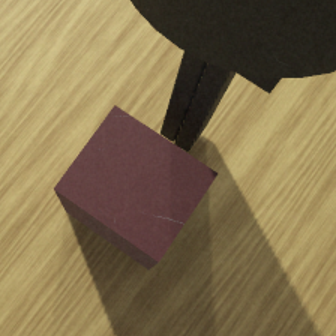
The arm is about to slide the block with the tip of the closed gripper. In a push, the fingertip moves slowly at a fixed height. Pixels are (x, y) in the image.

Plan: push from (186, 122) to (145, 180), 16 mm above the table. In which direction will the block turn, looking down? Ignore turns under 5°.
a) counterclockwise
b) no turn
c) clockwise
b
